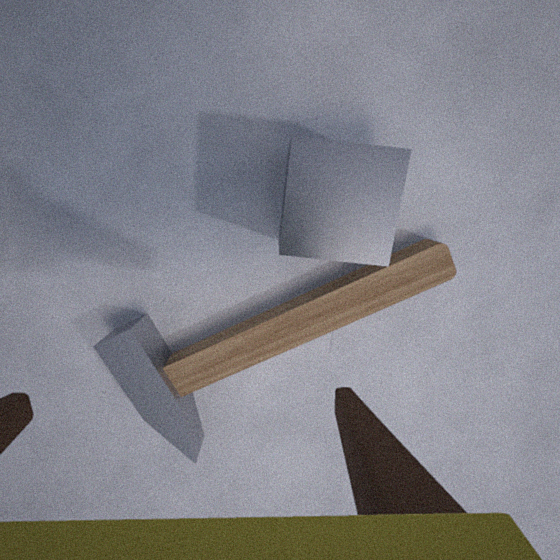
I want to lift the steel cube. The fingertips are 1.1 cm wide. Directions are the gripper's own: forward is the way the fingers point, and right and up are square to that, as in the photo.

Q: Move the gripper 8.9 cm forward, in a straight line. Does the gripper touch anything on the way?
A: Yes.

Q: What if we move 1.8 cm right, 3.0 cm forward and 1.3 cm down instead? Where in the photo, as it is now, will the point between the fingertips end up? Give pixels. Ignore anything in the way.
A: [245, 385]
